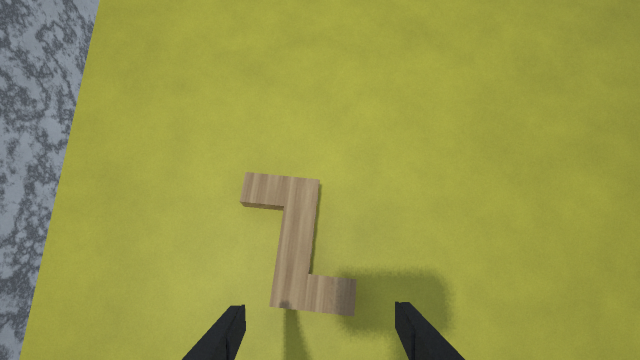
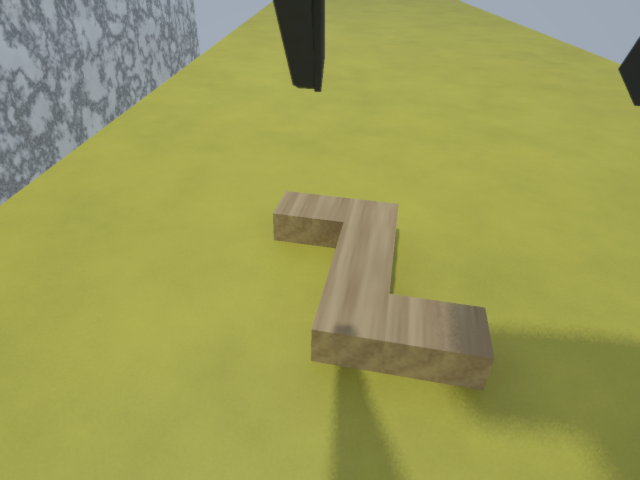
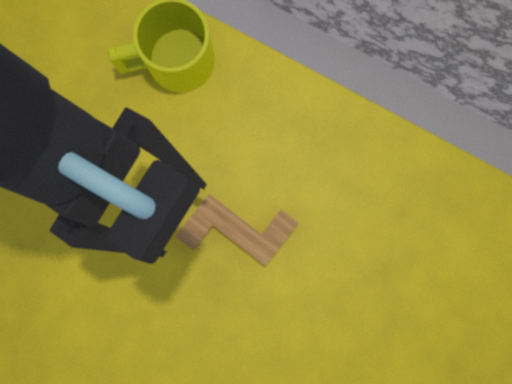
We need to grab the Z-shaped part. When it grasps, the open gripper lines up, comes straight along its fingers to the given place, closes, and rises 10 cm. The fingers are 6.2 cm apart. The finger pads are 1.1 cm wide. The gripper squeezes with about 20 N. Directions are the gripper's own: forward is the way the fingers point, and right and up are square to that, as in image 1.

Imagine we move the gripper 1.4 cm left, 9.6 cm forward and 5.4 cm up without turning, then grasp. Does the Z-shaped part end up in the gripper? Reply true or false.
false

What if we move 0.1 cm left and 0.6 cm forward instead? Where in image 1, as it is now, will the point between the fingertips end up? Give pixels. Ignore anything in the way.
(318, 308)

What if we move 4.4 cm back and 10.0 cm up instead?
(315, 26)
